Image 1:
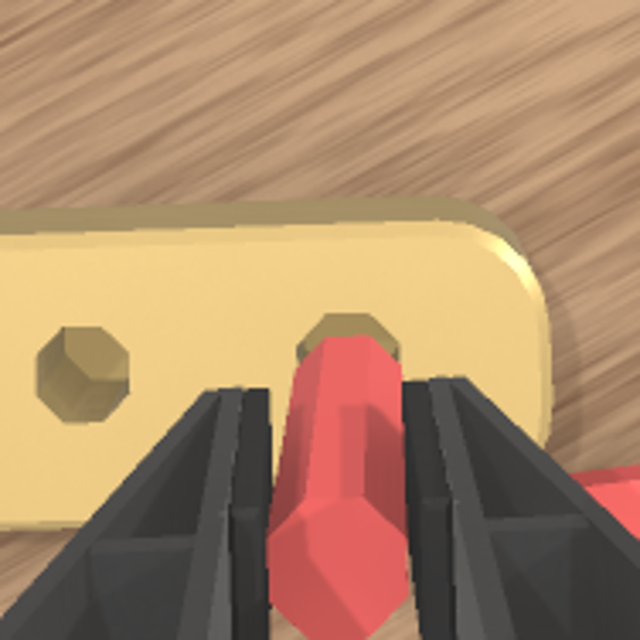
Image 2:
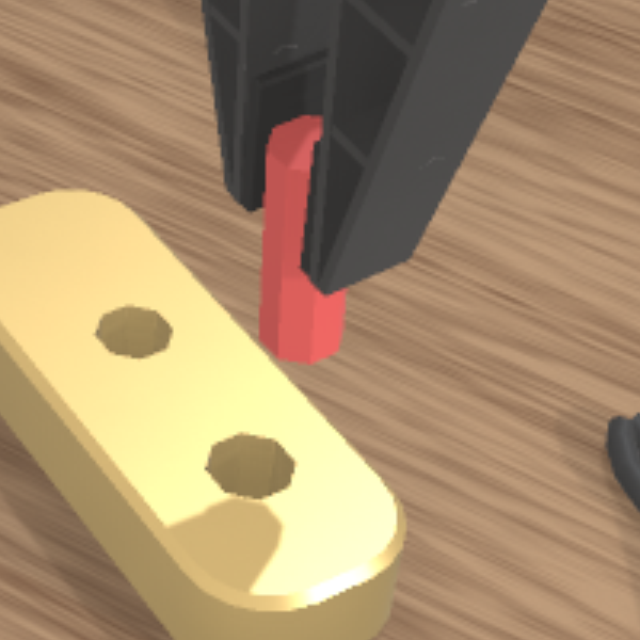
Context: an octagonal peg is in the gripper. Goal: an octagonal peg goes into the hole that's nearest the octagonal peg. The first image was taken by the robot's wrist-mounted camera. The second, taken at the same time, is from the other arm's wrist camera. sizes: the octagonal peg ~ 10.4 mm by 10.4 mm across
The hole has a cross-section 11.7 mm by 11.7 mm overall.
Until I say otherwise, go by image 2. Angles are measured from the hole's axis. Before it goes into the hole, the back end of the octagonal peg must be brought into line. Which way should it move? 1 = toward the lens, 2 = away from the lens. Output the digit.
2

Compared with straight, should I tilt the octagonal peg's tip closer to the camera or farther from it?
Closer to the camera.

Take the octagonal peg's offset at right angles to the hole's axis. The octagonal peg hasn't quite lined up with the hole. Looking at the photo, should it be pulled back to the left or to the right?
It should be pulled back to the left.

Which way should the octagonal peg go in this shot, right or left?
It should go left.

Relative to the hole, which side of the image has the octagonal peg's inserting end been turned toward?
Right

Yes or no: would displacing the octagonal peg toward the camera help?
Yes

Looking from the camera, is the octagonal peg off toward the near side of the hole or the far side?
Far side
